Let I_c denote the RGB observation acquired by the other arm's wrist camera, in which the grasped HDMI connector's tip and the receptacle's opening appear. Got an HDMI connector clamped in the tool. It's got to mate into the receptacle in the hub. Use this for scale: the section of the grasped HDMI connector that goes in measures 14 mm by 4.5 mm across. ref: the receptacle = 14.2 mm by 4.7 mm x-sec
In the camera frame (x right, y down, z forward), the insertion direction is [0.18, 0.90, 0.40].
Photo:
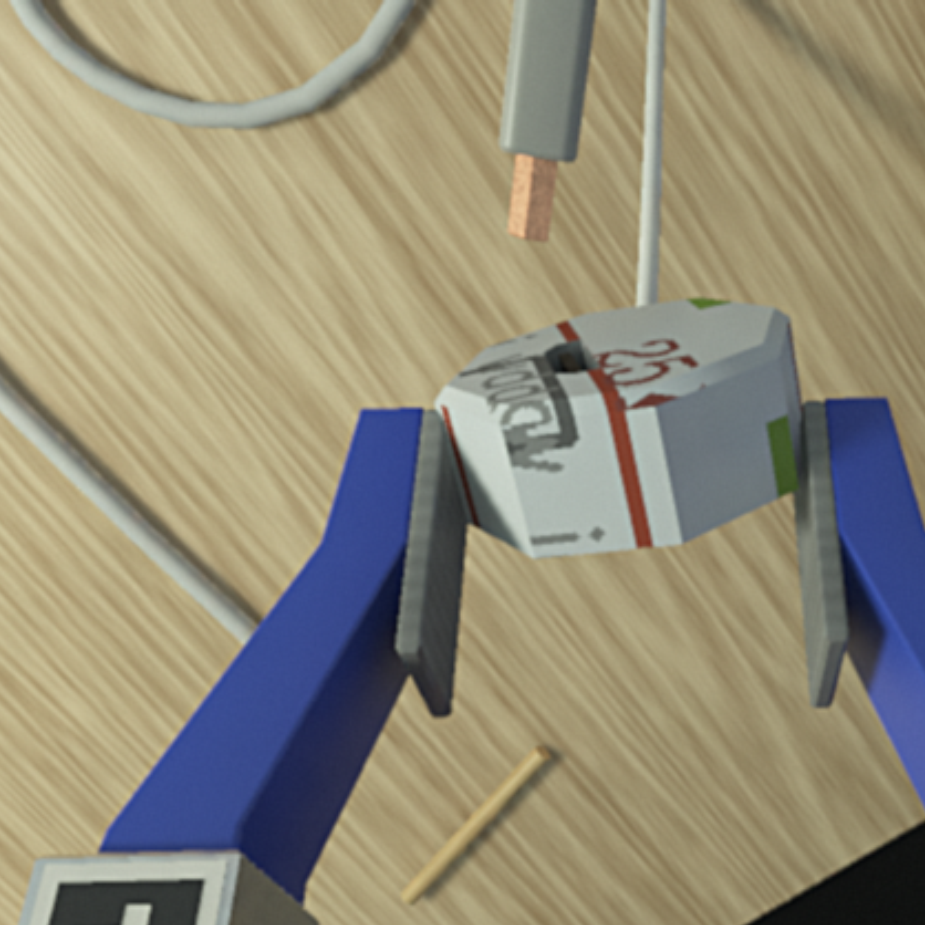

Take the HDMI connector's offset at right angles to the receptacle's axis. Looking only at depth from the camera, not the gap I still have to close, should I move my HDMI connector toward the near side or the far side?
Toward the near side.

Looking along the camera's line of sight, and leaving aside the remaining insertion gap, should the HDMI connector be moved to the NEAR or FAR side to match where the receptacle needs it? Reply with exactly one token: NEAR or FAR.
NEAR

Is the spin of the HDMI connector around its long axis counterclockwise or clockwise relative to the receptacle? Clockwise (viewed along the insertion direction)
Clockwise

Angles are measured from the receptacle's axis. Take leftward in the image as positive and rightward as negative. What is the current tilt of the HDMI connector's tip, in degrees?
20°
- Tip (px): (528, 231)
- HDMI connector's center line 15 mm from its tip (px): (544, 95)
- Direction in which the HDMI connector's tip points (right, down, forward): [-0.17, 0.92, 0.35]
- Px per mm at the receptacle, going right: 9.3
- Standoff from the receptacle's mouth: 12 mm
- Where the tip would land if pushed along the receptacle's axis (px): (550, 328)
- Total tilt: 20°
